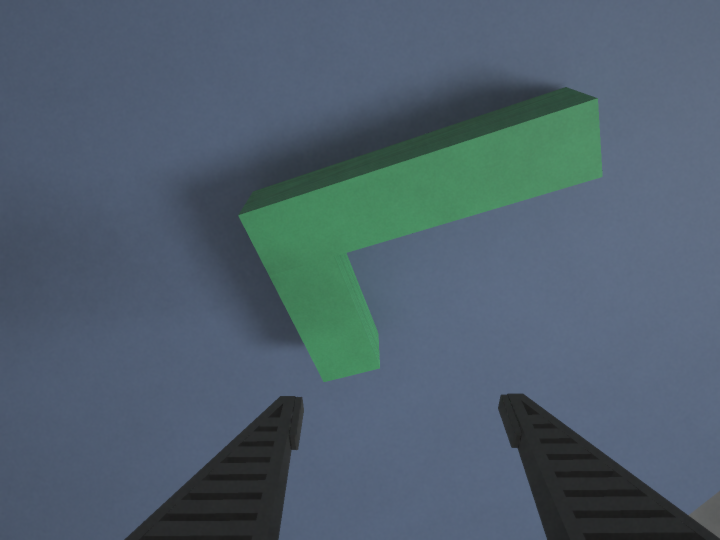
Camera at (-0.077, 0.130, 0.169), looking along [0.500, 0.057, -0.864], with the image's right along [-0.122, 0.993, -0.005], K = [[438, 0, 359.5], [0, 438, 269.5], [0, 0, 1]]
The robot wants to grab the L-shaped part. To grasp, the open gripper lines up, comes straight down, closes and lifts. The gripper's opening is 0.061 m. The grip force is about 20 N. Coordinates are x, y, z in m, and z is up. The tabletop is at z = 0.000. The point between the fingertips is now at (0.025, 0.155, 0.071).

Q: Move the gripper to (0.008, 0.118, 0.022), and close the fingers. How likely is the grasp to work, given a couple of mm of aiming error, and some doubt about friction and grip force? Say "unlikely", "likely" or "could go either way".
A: could go either way

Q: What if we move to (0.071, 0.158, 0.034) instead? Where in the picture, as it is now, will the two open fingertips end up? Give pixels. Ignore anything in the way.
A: (314, 412) and (453, 410)

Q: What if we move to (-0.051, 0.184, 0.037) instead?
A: (430, 143) and (637, 139)

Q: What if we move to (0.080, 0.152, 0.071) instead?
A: (286, 505) and (449, 504)
